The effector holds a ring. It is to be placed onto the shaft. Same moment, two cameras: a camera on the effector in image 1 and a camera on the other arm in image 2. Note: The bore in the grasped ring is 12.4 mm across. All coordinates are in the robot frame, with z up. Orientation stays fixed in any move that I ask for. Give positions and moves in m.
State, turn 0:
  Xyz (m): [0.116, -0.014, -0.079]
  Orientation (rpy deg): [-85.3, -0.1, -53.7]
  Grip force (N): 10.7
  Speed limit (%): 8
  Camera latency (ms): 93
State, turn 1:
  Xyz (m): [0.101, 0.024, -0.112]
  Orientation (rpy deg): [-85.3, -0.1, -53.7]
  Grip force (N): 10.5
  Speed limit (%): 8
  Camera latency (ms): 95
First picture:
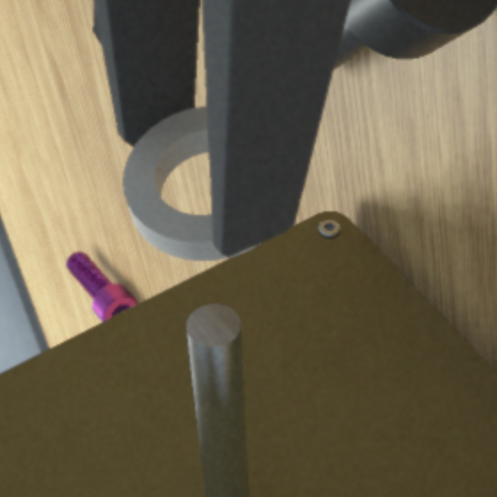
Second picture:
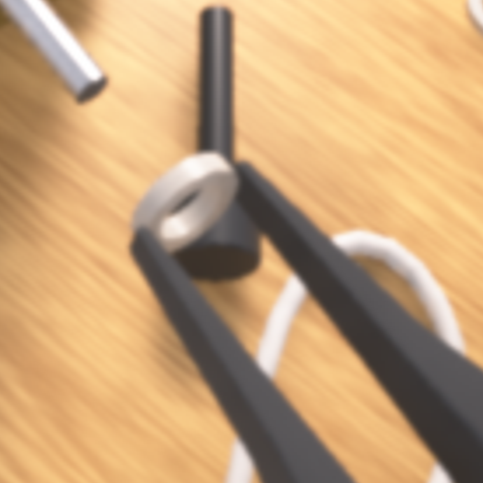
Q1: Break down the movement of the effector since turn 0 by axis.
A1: [-0.015, 0.038, -0.033]
